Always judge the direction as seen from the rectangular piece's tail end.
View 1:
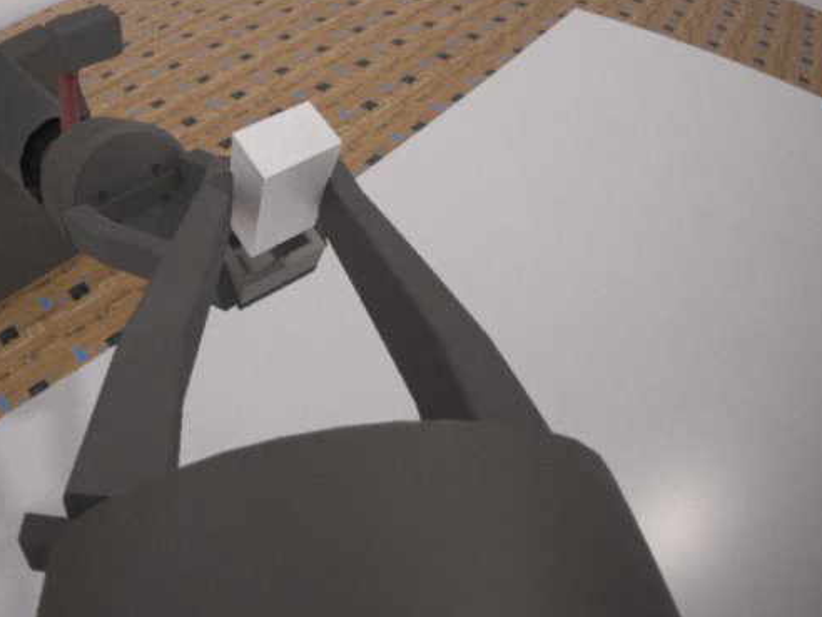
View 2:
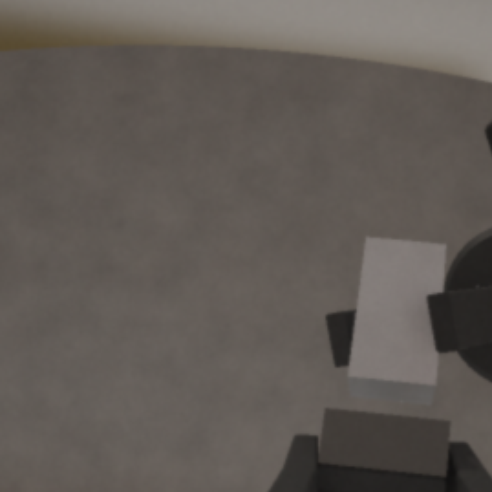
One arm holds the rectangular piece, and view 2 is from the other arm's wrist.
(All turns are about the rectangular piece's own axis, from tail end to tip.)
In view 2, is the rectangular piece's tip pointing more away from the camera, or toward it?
Toward

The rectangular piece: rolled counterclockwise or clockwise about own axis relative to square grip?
Counterclockwise

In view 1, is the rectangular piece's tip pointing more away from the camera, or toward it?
Away

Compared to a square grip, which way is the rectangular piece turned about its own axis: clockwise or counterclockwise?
Counterclockwise
